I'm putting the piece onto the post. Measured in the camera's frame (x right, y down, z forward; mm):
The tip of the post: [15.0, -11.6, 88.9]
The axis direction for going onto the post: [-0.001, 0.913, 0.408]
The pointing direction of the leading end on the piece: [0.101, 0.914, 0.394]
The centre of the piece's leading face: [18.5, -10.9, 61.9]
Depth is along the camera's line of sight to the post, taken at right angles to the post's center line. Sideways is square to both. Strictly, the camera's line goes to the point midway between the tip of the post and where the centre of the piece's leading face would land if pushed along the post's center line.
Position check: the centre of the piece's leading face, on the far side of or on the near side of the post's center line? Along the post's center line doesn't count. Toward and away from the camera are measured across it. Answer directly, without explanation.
Near side
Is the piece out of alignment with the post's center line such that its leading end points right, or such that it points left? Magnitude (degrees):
6° right
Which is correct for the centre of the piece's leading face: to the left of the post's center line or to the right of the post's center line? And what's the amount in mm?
9.0 mm right
